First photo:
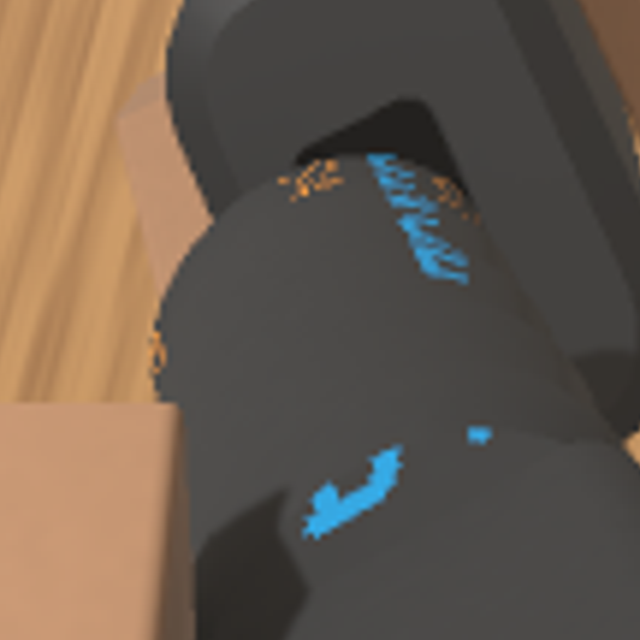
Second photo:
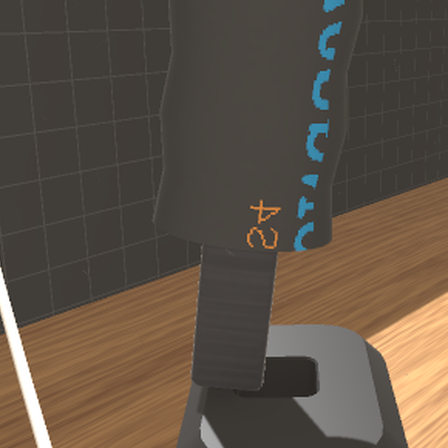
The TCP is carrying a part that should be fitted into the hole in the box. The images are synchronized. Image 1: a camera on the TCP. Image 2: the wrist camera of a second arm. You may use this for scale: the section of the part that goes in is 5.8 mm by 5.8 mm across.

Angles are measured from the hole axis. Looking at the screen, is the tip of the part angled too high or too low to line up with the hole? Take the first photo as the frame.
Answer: Too low

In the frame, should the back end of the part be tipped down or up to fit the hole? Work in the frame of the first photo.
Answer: down

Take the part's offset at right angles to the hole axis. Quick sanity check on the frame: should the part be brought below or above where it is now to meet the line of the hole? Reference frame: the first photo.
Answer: Above

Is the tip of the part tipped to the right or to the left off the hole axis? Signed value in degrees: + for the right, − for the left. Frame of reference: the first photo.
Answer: -6

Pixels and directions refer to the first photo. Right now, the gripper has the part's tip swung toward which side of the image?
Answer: Left

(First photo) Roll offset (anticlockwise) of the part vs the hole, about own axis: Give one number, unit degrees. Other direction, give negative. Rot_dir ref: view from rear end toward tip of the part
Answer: 0

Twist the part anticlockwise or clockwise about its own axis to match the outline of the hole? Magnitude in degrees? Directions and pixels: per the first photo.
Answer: 0°

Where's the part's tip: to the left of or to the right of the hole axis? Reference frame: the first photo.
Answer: Left

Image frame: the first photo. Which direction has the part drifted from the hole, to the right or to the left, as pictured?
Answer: It has drifted to the left.
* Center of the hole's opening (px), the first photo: (386, 200)
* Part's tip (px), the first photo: (302, 248)
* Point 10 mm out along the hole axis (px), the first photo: (382, 265)
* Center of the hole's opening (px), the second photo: (277, 376)
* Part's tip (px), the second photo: (228, 371)
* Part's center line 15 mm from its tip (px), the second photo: (246, 197)
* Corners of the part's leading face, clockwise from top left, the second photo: (197, 352), (264, 358), (262, 392), (188, 385)
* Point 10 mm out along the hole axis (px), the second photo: (275, 262)
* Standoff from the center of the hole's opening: 1 mm
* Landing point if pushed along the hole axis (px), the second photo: (228, 377)
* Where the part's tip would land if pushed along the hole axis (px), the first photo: (303, 245)
